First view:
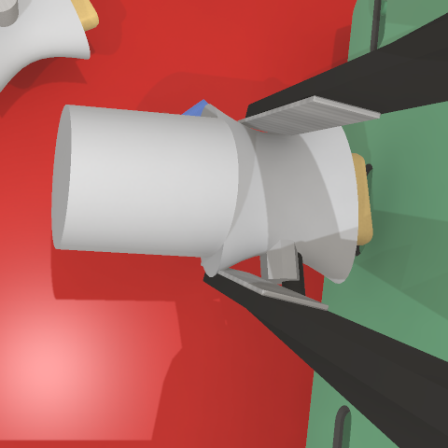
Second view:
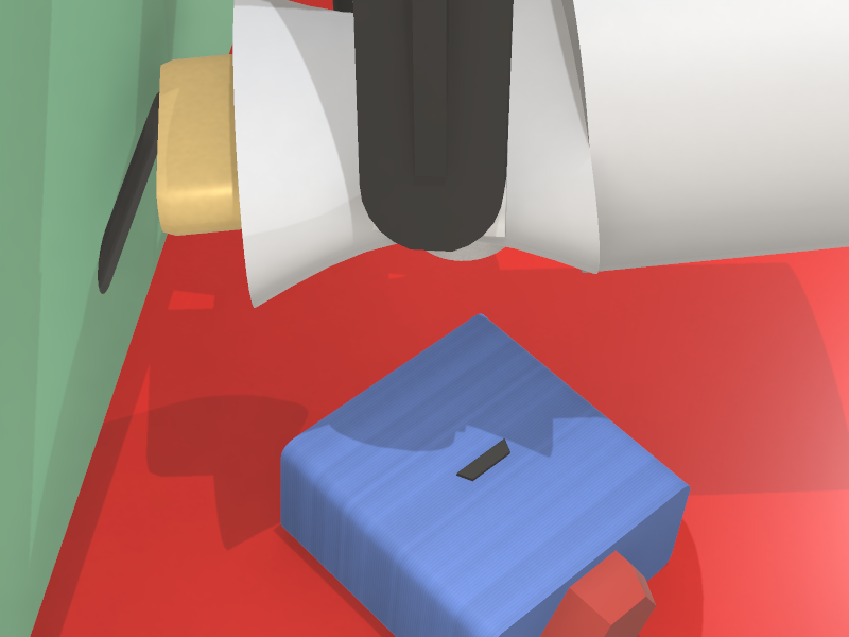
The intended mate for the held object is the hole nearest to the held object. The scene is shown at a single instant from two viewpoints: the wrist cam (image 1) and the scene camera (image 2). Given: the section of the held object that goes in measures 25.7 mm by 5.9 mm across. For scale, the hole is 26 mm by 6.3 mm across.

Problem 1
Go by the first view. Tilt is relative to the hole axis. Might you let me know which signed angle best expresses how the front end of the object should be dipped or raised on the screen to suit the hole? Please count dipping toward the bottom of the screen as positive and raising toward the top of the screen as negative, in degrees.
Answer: +8.8°
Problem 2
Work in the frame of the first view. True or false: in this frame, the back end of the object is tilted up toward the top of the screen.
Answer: False
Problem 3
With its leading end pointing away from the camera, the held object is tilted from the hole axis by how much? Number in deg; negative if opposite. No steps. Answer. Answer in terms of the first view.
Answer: 12.2
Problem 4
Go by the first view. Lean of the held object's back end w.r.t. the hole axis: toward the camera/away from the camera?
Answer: Toward
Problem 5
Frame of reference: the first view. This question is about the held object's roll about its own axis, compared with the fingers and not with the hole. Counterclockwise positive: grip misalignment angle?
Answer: +19.0°
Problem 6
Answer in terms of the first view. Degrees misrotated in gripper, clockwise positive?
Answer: -19.0°
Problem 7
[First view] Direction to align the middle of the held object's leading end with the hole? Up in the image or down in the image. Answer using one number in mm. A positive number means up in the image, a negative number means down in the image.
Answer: -2.7
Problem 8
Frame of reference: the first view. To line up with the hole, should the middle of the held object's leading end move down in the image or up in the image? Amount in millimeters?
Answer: Down, 2.7 mm
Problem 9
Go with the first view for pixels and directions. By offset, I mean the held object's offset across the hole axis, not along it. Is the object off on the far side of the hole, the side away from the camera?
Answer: No
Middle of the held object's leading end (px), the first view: (362, 198)
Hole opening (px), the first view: (362, 209)
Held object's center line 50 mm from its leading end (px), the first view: (183, 186)
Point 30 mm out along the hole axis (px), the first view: (256, 183)
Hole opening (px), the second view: (132, 189)
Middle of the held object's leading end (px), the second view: (162, 145)
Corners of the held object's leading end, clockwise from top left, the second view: (160, 55), (168, 96), (164, 242), (155, 201)
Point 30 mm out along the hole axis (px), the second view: (404, 231)
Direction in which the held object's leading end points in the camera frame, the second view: [-1.00, 0.10, -0.01]
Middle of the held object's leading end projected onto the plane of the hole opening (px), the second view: (130, 141)
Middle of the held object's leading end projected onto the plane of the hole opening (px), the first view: (375, 202)
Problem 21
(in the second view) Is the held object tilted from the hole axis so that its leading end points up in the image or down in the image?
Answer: Down
